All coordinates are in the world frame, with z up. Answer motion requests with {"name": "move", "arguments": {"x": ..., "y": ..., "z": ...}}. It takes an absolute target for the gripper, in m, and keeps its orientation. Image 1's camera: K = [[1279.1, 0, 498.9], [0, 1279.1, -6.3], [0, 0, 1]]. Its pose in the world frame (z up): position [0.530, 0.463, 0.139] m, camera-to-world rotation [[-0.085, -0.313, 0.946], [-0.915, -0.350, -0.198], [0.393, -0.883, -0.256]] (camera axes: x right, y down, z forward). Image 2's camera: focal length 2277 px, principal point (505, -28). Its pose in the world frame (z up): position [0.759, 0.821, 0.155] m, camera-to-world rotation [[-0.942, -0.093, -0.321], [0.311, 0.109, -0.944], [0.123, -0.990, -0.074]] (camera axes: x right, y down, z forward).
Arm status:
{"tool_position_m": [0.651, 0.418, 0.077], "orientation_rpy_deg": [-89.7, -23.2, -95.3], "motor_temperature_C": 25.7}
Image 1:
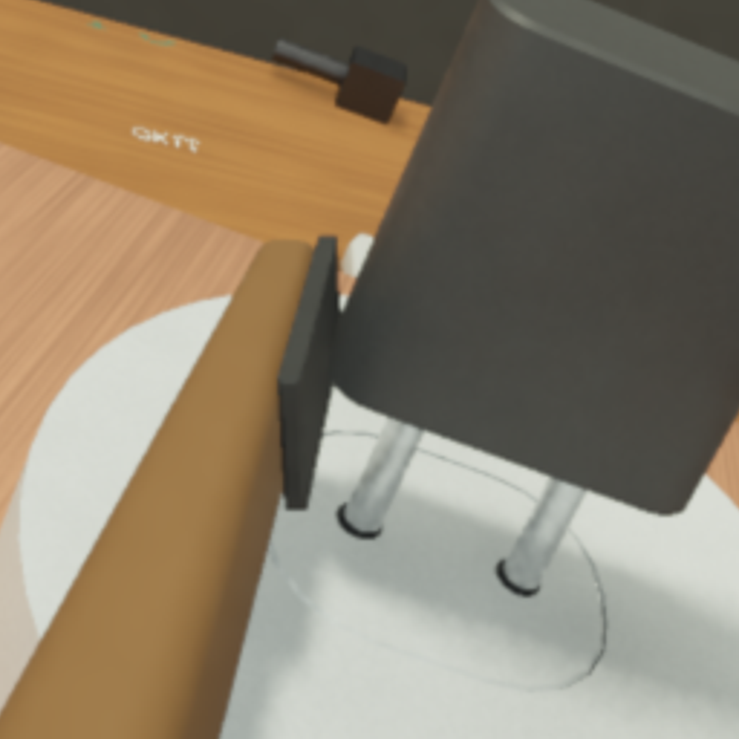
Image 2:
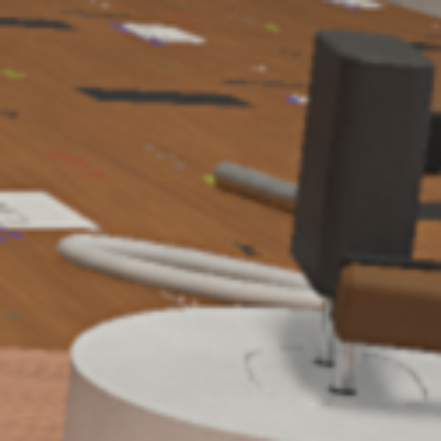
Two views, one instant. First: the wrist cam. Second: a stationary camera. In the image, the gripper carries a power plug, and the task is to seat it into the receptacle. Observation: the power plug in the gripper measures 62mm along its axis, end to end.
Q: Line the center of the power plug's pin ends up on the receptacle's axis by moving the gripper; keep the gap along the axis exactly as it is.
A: {"name": "move", "arguments": {"x": 0.651, "y": 0.418, "z": 0.077}}
